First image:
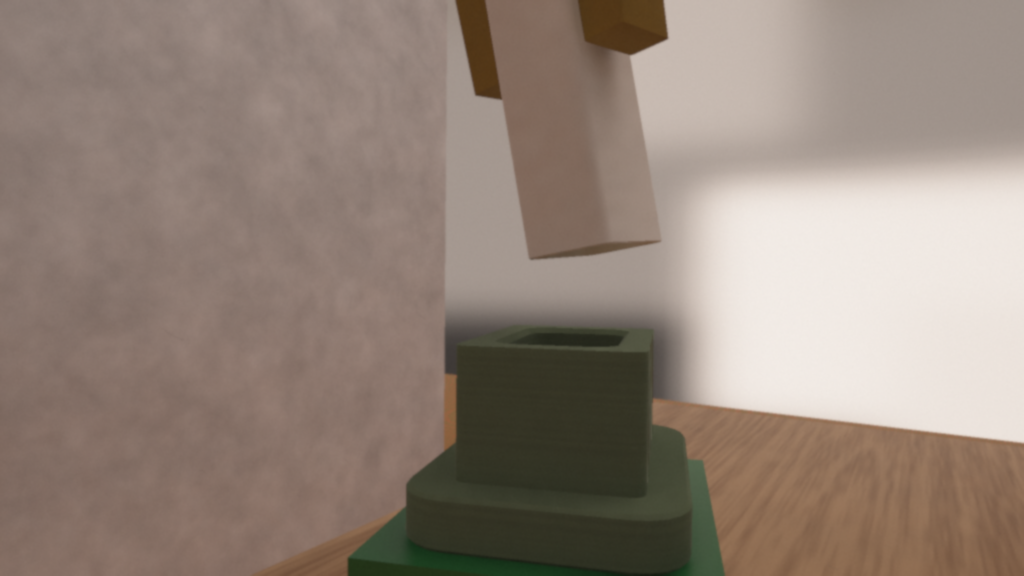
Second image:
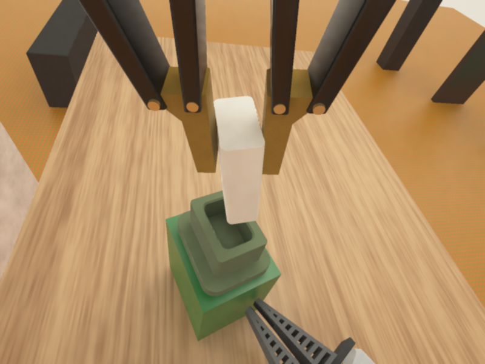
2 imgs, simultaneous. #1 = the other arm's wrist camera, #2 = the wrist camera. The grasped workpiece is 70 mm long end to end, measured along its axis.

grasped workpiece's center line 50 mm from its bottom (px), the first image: (563, 37)
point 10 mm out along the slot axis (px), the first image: (568, 292)
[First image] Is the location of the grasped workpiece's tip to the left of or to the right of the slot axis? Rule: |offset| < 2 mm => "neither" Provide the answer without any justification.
right
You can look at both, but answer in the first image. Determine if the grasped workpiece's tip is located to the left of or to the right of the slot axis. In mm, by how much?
right, 6.9 mm
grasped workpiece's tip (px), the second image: (239, 199)
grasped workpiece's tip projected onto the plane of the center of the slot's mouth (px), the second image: (234, 215)
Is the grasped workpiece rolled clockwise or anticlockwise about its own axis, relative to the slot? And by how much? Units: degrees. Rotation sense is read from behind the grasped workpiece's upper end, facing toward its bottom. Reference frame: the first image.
clockwise, 18°
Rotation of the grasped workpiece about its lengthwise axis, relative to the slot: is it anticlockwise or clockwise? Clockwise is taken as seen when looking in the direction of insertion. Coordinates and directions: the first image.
clockwise
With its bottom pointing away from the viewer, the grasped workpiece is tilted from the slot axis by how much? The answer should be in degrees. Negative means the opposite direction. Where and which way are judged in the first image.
-1
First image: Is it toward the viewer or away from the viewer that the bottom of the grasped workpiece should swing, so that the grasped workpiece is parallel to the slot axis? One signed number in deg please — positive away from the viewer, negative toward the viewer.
1
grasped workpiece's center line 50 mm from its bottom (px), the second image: (238, 149)
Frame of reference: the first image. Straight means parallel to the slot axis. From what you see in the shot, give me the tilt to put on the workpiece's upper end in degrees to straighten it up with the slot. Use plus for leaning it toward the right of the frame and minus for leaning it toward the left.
10°
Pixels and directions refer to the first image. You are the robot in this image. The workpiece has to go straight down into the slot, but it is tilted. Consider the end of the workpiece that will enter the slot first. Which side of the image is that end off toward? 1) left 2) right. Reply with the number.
2
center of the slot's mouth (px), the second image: (227, 220)
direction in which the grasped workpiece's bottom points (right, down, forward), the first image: [0.17, 0.99, -0.02]
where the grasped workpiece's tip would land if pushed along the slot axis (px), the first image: (598, 335)
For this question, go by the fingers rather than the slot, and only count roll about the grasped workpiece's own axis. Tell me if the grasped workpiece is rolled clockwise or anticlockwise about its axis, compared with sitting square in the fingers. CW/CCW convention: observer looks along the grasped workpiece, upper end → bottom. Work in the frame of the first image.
anticlockwise
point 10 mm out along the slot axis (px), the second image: (229, 213)
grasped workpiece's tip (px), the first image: (599, 250)
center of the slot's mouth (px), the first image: (567, 335)
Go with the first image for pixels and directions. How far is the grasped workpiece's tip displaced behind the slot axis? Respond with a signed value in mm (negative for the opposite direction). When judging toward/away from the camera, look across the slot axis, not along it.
1.4
